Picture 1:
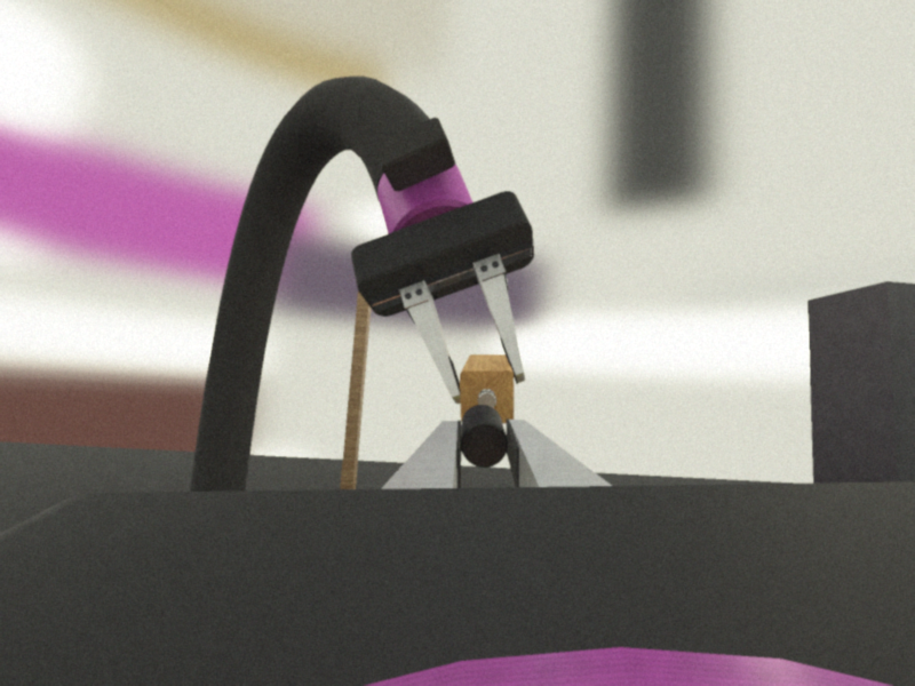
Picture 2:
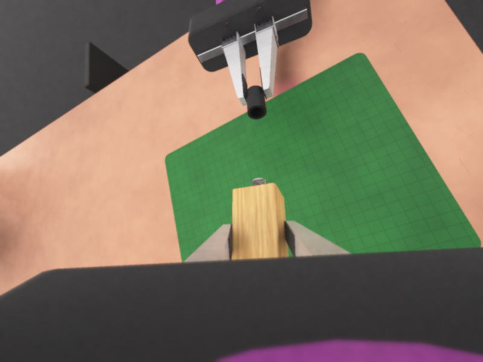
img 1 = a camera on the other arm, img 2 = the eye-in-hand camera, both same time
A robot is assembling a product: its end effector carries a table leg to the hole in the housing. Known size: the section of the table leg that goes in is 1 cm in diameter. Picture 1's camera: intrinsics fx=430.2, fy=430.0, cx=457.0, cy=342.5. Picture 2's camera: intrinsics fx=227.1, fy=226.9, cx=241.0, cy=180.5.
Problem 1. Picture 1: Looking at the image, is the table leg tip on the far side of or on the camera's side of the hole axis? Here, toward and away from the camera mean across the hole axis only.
Far side

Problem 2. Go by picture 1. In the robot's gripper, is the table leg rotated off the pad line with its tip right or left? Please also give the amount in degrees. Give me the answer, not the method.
Left, 3°

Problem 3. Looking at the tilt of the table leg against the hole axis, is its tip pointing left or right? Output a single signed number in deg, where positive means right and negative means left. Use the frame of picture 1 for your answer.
-3

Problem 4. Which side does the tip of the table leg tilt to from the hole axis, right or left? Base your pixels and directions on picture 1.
Left

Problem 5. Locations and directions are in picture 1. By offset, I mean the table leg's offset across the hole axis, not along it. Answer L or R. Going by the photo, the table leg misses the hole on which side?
R

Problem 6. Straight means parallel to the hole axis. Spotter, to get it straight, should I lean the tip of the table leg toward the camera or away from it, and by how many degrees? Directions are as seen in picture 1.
Away from the camera, 2°
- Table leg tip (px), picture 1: (486,401)
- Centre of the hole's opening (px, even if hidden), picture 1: (481,424)
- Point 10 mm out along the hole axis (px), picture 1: (480,417)
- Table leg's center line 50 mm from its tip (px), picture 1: (487,384)
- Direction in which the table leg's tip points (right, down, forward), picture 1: [-0.07, 0.09, -0.99]
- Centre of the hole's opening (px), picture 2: (257,112)
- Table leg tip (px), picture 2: (258,180)
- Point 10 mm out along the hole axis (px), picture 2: (257,121)
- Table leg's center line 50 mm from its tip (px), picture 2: (261,251)
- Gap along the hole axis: 60.3 mm
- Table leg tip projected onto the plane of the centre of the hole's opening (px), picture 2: (253,119)
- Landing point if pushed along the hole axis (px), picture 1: (494,439)

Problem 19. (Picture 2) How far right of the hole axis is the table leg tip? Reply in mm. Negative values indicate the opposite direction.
-3.5

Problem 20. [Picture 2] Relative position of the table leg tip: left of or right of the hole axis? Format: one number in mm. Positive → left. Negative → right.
3.5
